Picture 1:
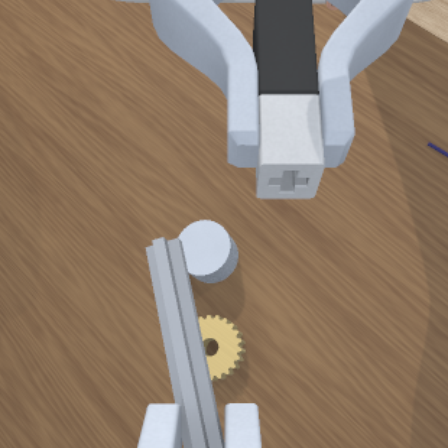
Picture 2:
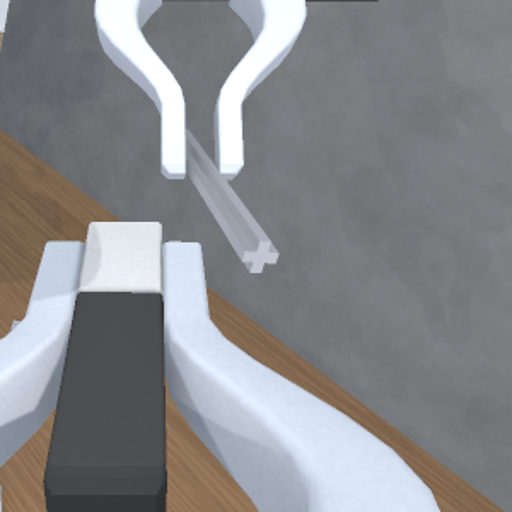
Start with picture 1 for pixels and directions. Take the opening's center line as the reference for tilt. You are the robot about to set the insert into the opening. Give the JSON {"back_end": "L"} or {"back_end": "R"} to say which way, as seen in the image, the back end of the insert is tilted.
{"back_end": "R"}
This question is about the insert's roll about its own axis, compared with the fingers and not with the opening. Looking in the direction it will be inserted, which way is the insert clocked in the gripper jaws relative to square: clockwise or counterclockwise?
Counterclockwise
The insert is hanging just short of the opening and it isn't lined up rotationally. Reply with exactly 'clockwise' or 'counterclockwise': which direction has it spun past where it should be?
counterclockwise
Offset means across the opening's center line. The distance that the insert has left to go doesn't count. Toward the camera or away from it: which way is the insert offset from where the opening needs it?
Away
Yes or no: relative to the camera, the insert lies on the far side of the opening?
Yes
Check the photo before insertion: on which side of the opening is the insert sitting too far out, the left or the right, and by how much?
The left, 26.0 mm
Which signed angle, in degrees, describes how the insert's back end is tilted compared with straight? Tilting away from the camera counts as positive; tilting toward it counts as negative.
+3°
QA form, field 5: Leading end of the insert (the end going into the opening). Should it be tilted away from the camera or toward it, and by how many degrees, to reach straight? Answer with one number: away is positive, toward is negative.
3°
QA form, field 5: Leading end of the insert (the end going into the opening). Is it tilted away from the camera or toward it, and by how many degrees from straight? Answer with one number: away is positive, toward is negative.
-3°
